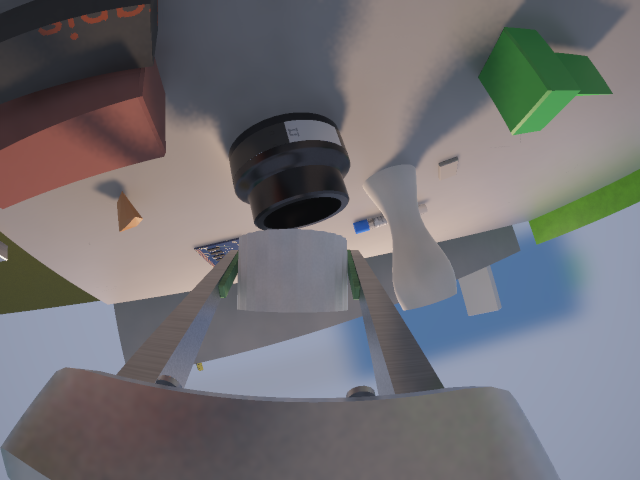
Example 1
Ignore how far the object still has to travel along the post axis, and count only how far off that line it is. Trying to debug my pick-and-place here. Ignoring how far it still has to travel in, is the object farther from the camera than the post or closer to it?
Farther
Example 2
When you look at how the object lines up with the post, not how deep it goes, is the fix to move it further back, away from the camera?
No
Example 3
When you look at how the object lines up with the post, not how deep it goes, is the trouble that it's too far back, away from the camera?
Yes
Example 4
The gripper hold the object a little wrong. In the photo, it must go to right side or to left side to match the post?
Right side
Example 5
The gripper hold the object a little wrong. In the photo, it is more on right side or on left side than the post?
Left side
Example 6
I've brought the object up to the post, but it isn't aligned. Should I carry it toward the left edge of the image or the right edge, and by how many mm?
The right edge, 7.0 mm
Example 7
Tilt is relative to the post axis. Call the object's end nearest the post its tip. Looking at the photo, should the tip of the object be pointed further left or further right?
It should be pointed further left.
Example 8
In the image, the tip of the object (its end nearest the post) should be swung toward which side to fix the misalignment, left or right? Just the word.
left
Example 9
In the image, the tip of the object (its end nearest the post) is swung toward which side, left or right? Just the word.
right
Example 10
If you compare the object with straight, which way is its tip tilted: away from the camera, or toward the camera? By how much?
Toward the camera, 2 degrees
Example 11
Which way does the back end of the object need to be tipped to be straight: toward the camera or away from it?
The back end needs to be tipped toward the camera.
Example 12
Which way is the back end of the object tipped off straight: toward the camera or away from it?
The back end is tipped away from the camera.
